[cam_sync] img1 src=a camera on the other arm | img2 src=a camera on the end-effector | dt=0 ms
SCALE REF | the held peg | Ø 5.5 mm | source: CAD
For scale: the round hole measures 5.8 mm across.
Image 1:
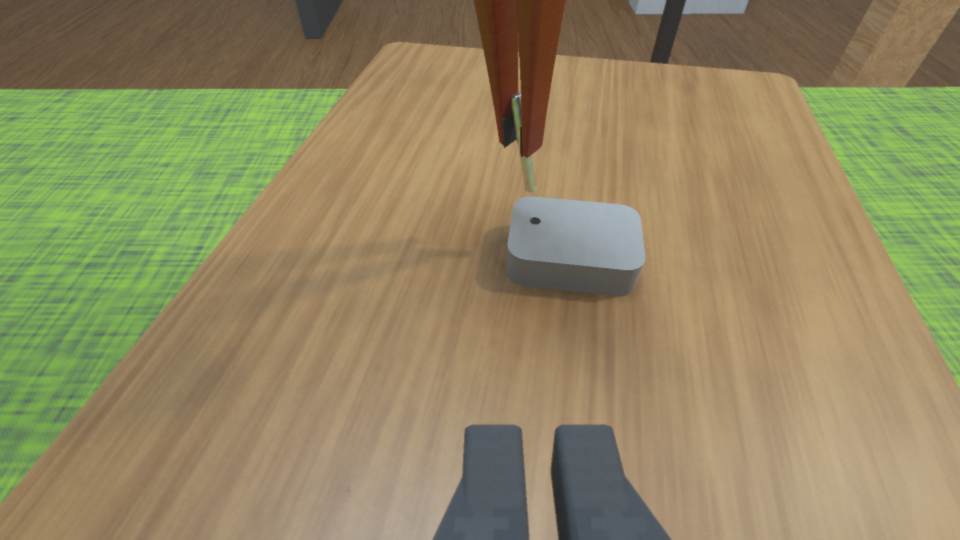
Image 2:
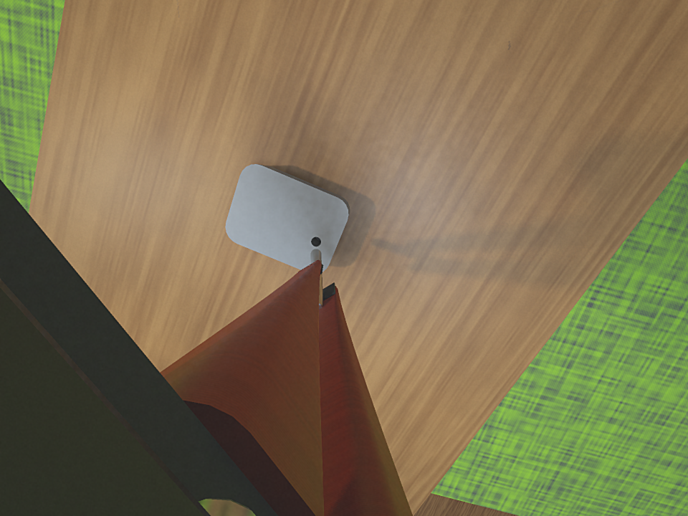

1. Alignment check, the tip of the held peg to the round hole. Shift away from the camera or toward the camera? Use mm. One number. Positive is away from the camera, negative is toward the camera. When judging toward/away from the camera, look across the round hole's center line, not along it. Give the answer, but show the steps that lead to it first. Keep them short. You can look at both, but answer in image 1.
Image 1: tip at (531, 190), round hole at (535, 220)
Image 2: tip at (316, 253), round hole at (316, 241)
Let g be the gap along the axis, d the offset away from image 1's camera, and s the offset to the right in image 1
s ≈ -3.4 mm
In image 1 it looks 14.4 mm out along the axis: 0.76 g + 0.65 d + 0.01 s = 14.4
In image 2 it looks 4.7 mm out along the axis: 0.26 g + 0.93 d + 0.27 s = 4.7
Solving: g = 18.2 mm, d = 1.0 mm
Answer: -1.0
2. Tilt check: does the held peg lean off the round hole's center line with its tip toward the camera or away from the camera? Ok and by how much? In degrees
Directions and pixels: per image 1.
toward, 12 degrees
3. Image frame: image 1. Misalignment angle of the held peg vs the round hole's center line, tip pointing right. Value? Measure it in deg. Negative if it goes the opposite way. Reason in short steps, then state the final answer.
Tip at (531, 190)
30 mm back along its center line: (521, 128)
If it were straight, that would be at (536, 133)
The difference has a component of 16.7 px left
At about 2.28 px/mm, that's 16.7 / 2.28 = 7.3 mm
Its back end leans asin(7.3 / 30) = 14° that way, so its tip points right
Answer: 14
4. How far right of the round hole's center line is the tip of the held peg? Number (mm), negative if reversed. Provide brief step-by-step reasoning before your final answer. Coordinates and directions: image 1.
Tip at (531, 190), round hole at (535, 220)
Gap along the axis ≈ 18.0 mm
Pushed straight in, it lands at (528, 218)
Its miss has a component of 6.8 px left
Scale that way ≈ 1.98 px/mm
Offset = 6.8 / 1.98 = 3.4 mm
Answer: -3.4
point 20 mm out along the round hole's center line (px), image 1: (538, 188)
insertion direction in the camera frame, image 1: [0.00, 0.67, 0.74]
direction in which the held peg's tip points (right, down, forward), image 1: [0.21, 0.81, 0.55]
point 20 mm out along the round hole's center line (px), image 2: (309, 249)
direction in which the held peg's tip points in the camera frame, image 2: [-0.09, -0.51, 0.86]
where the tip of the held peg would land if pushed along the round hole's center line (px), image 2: (320, 245)
